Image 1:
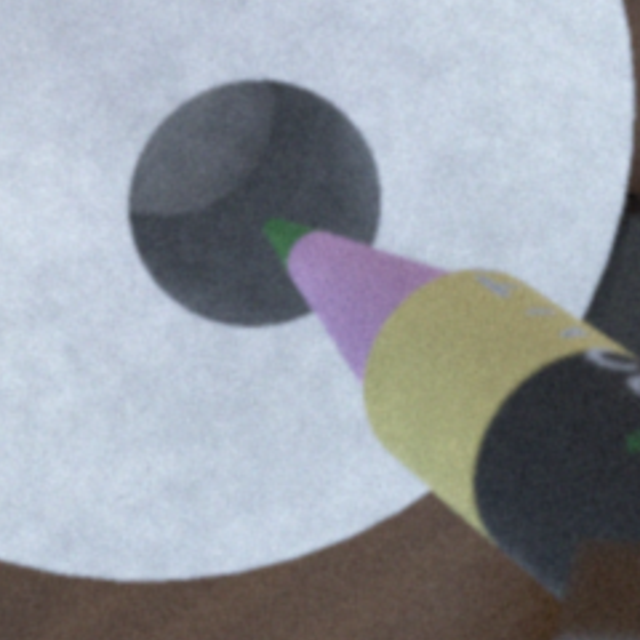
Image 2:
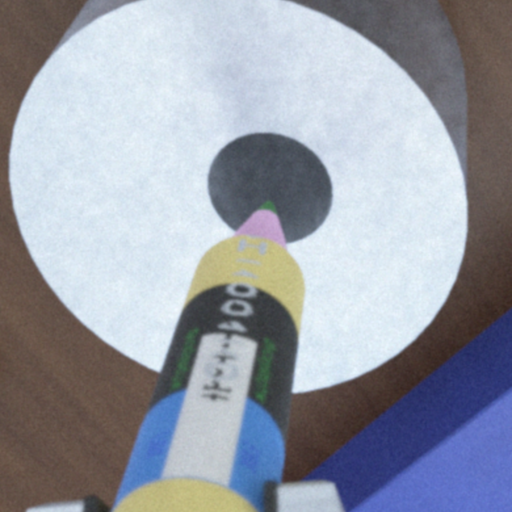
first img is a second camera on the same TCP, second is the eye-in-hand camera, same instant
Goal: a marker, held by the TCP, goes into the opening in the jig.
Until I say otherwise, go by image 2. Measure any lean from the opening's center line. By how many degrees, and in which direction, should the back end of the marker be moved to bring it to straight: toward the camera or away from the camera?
10°, away from the camera
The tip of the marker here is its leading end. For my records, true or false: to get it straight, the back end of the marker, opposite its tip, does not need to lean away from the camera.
False
